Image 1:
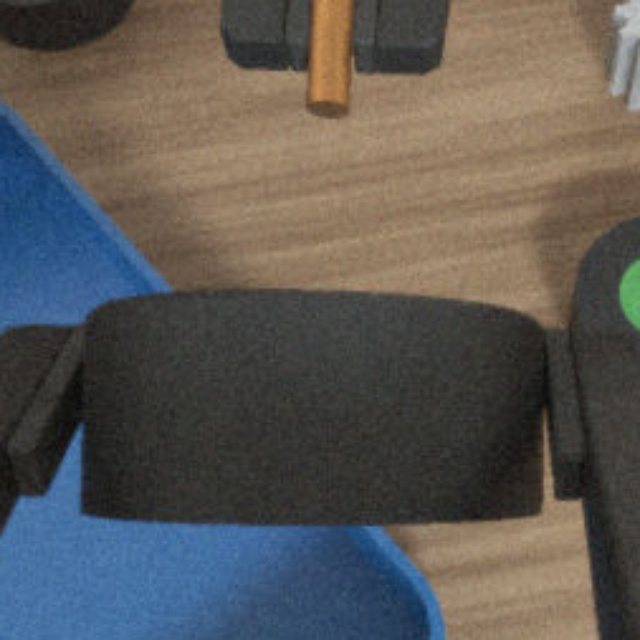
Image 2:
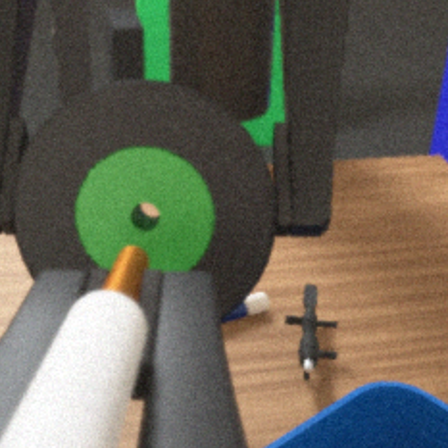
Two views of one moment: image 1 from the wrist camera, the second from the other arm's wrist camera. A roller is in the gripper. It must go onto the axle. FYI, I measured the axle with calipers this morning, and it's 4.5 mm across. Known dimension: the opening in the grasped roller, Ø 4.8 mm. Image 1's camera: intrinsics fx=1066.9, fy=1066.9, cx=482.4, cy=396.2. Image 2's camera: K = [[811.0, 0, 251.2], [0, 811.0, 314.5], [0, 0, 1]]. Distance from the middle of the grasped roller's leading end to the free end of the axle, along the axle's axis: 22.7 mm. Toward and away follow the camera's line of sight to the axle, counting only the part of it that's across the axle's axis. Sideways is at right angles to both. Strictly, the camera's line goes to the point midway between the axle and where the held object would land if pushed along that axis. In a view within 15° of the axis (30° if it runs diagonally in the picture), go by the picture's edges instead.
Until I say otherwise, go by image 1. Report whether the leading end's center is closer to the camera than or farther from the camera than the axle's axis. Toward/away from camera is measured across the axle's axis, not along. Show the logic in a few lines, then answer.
Image 1: leading end at (322, 320), axle at (327, 109)
Image 2: leading end at (145, 217), axle at (133, 261)
Let g be the gap along the axis, d the offset away from image 1's camera, and s the offset to the right in image 1
s ≈ 0.4 mm
In image 1 it looks 20.5 mm out along the axis: 0.92 g + 0.4 d = 20.5
In image 2 it looks 7.6 mm out along the axis: 0.31 g - 0.83 d - 0.47 s = 7.6
Solving: g = 22.7 mm, d = -0.9 mm
=> Closer

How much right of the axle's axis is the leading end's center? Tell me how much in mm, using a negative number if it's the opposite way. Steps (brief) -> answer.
Leading end at (322, 320), axle at (327, 109)
Gap along the axis ≈ 22.7 mm
Pushed straight on, it lands at (332, 106)
Its miss has a component of 4.0 px right
Scale that way ≈ 9.75 px/mm
Offset = 4.0 / 9.75 = 0.4 mm
=> 0.4

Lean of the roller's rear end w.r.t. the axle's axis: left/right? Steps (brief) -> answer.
Leading end at (322, 320)
10 mm back along its center line: (320, 420)
If it were straight, that would be at (317, 419)
The difference has a component of 2.9 px right
At about 10.19 px/mm, that's 2.9 / 10.19 = 0.3 mm
Its rear end leans asin(0.3 / 10) = 2° that way, so its leading end points left
=> Right

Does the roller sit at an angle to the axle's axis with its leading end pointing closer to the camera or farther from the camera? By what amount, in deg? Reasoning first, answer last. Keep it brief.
Leading end at (322, 320)
10 mm back along its center line: (320, 420)
If it were straight, that would be at (317, 419)
The difference has a component of 1.3 px farther from the camera
At about 1.28 px/mm, that's 1.3 / 1.28 = 1.0 mm
Its rear end leans asin(1.0 / 10) = 6° that way, so its leading end points closer to the camera
=> Closer, 6°

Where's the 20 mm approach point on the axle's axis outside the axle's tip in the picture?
(319, 296)

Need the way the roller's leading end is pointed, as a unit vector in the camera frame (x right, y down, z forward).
[0.01, -1.00, 0.05]

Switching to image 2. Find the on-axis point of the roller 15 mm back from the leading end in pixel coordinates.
(151, 206)

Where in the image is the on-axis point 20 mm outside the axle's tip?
(146, 226)

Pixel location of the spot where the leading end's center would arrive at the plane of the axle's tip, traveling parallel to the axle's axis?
(129, 255)
